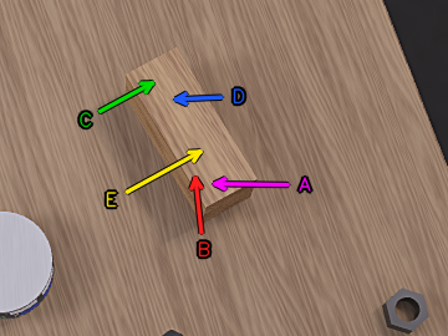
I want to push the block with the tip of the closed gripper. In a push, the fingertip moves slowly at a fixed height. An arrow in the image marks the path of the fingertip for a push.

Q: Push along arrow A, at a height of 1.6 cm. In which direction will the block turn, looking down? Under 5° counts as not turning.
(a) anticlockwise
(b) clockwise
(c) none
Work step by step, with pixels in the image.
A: The push goes from (287, 184) to (215, 183).
In the image, it goes mostly left.
The center of mass is at (189, 136). Projected to the push's height, it's at (188, 141).
The push's line passes below the center of mass.
Pushing left, below the center of mass, turns it clockwise.
Answer: b
